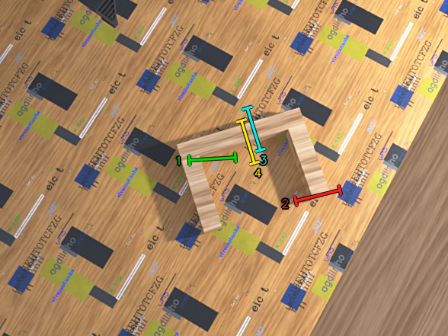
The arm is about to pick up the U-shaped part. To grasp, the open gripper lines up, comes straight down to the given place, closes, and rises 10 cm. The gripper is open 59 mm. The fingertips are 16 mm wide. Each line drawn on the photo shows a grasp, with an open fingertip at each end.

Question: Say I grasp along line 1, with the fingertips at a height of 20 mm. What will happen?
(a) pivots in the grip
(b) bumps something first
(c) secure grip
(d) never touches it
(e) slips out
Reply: b
